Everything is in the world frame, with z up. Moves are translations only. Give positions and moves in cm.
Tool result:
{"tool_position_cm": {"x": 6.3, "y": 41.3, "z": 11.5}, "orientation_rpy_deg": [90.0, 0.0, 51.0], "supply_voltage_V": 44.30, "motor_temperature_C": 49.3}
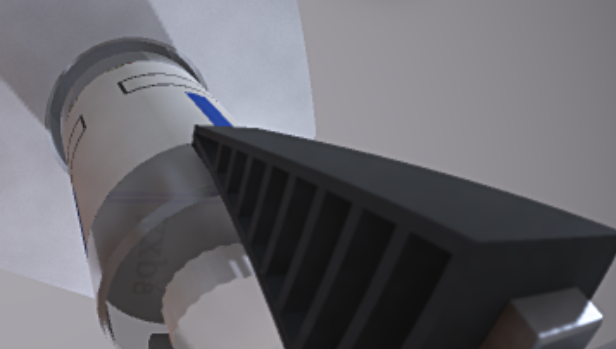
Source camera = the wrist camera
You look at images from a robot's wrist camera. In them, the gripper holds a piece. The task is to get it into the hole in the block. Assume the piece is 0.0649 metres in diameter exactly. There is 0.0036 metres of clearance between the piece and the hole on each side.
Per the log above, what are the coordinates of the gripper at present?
{"x": 6.3, "y": 41.3, "z": 11.5}
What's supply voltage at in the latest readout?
44.30 V
